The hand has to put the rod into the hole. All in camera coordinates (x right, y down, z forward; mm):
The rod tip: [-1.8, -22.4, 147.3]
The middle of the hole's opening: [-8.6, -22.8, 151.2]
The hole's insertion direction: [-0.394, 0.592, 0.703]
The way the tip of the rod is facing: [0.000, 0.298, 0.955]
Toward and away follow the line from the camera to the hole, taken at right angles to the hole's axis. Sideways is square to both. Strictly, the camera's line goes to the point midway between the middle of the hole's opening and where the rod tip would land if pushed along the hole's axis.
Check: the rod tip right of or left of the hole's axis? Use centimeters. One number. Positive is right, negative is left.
+0.58
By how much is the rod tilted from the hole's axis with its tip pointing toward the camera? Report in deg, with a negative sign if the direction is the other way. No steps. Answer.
-29
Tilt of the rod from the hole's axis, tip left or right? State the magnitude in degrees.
right, 14 degrees
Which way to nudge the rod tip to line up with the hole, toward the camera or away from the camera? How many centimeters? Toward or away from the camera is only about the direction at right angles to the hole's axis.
away, 0.12 cm
